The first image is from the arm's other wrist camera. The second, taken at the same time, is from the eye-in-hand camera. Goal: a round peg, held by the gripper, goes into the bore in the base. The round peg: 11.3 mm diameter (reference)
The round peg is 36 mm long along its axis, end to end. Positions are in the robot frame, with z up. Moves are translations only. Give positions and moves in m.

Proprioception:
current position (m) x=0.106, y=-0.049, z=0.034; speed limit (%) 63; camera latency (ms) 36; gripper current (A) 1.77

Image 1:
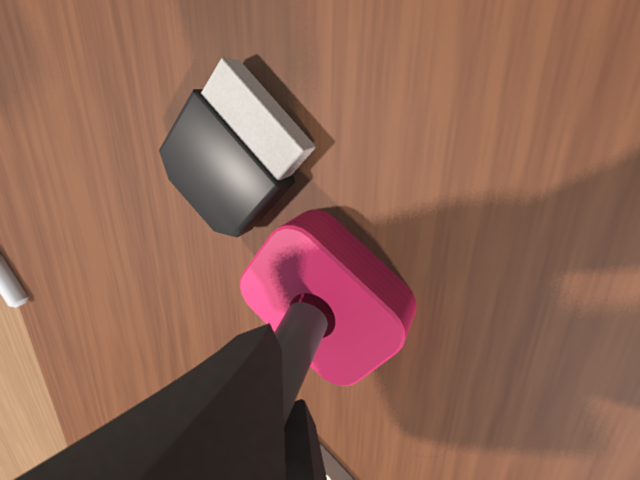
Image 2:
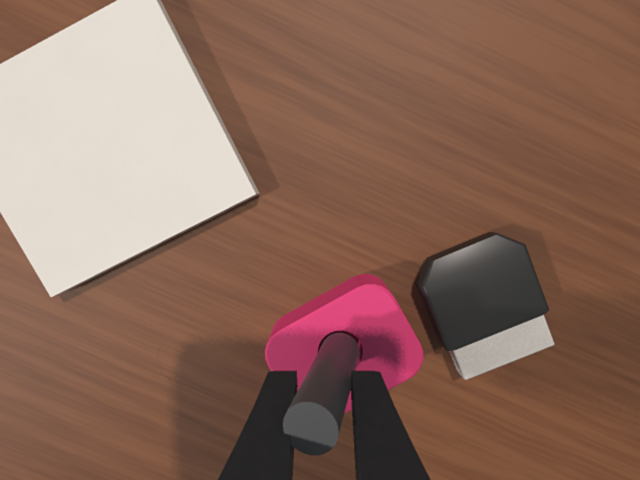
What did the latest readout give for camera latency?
36 ms
